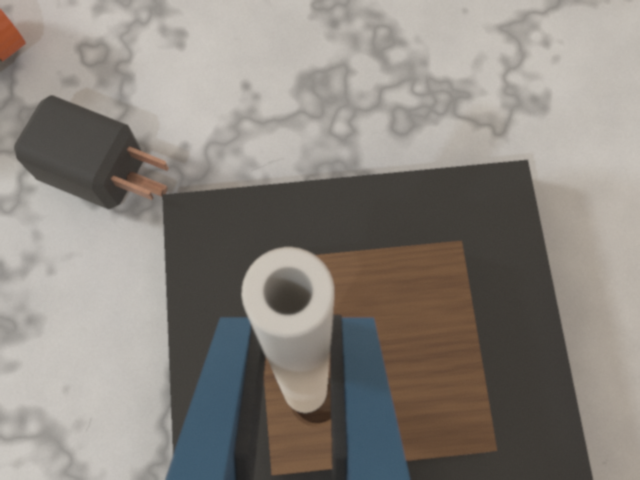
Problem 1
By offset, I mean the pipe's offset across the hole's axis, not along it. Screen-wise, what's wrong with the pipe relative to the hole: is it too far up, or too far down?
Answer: It's too far up on the screen.
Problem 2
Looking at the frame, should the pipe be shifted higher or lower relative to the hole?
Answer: Lower
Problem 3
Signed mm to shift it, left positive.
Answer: -3.6 mm
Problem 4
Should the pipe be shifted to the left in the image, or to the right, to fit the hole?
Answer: It should be shifted to the right.
